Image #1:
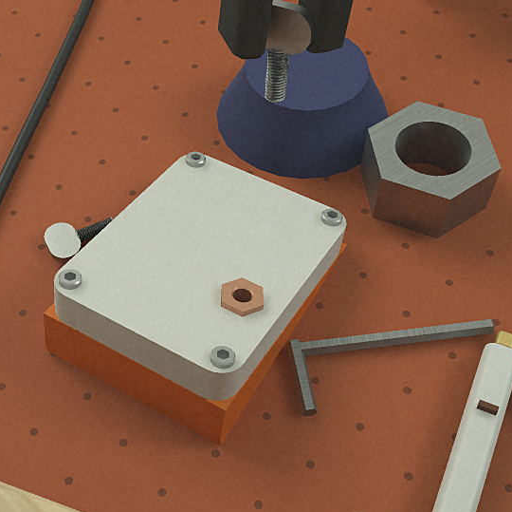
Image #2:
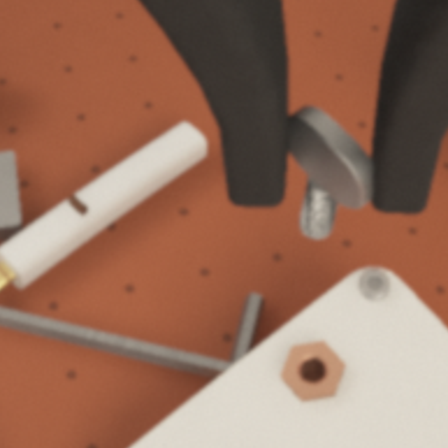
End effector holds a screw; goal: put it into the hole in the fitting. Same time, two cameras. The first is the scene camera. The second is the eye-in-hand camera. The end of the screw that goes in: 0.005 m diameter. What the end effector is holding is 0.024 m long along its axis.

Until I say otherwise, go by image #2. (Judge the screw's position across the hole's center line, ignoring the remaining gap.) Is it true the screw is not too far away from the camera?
Yes
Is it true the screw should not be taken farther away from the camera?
No
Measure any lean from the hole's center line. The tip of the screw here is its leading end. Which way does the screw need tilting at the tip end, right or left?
Right
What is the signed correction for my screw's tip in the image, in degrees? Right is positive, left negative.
5°
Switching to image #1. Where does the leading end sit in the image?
(274, 96)
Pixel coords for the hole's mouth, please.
(242, 294)
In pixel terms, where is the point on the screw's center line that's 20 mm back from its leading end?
(281, 20)
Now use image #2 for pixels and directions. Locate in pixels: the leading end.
(316, 225)
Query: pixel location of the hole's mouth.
(312, 369)
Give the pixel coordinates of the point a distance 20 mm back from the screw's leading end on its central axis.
(330, 151)
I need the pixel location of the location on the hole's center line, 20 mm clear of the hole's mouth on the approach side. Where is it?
(313, 333)
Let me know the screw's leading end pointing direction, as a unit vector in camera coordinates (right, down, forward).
[-0.16, 0.31, 0.94]
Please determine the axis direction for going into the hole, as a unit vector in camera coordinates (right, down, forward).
[-0.09, 0.31, 0.95]
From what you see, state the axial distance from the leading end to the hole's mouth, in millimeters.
65.5 mm
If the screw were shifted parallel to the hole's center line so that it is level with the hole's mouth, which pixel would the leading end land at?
(312, 376)
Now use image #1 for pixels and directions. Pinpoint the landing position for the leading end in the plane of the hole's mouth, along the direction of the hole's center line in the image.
(241, 290)
